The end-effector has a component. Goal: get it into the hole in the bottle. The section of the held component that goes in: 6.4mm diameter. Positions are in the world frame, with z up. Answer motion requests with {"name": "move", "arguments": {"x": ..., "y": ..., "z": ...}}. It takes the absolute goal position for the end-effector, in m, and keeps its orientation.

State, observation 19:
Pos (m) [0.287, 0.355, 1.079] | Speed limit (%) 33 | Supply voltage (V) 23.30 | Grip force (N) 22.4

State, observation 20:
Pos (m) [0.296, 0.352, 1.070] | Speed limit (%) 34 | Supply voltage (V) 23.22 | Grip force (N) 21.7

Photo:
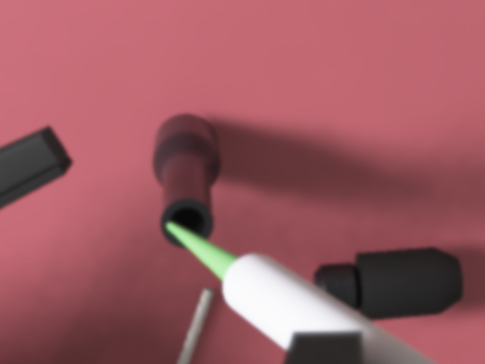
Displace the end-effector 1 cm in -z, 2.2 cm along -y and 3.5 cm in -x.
{"name": "move", "arguments": {"x": 0.261, "y": 0.330, "z": 1.060}}

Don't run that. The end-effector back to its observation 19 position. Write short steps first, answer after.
Now at [0.296, 0.352, 1.070]
Move by [-0.009, 0.003, 0.009]
x: 0.296 - 0.009 = 0.287
y: 0.352 + 0.003 = 0.355
z: 1.070 + 0.009 = 1.079
Final answer: {"name": "move", "arguments": {"x": 0.287, "y": 0.355, "z": 1.079}}
